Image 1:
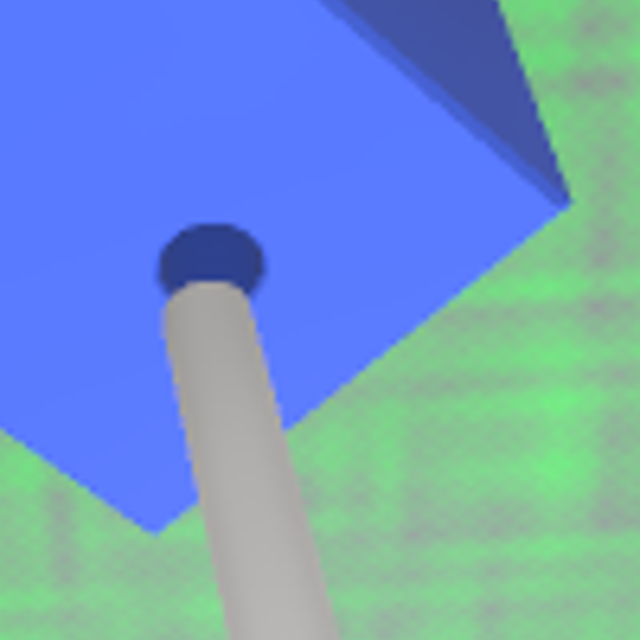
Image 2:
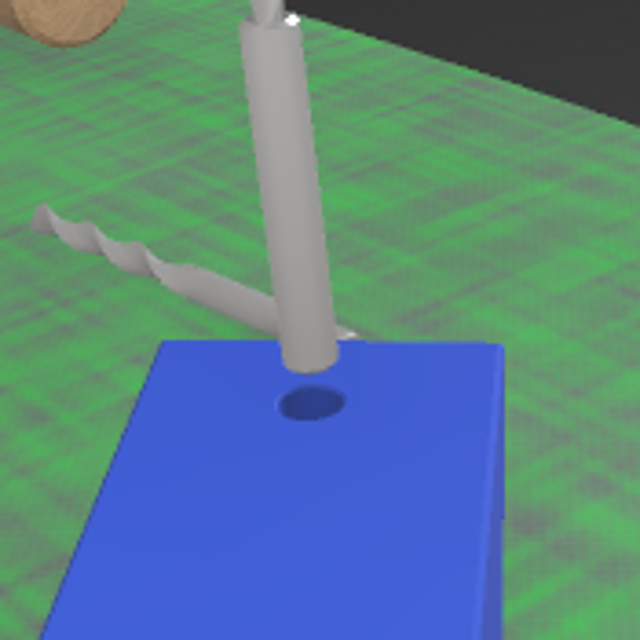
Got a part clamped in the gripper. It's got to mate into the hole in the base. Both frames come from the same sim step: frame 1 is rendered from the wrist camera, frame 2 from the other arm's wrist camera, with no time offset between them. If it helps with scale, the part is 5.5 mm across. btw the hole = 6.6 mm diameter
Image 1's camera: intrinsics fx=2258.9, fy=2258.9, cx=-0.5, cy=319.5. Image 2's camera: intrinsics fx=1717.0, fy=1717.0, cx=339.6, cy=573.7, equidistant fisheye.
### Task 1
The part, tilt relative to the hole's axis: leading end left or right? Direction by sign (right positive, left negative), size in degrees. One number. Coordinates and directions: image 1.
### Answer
-4

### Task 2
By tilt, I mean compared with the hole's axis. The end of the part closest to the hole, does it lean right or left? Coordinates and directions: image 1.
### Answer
It leans left.
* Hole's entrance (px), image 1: [211, 268]
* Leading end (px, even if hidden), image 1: [205, 312]
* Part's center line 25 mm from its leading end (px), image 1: [271, 586]
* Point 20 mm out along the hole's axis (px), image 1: [238, 474]
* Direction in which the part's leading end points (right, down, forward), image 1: [-0.06, -0.58, 0.81]
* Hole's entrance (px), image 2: [310, 401]
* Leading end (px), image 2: [311, 364]
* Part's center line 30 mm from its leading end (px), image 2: [275, 75]
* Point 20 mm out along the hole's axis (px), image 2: [297, 221]
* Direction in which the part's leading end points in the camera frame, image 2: [0.10, 0.83, 0.55]
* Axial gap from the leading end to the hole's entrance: 5 mm
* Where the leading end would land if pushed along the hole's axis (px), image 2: [314, 404]
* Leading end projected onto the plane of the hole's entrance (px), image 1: [199, 269]
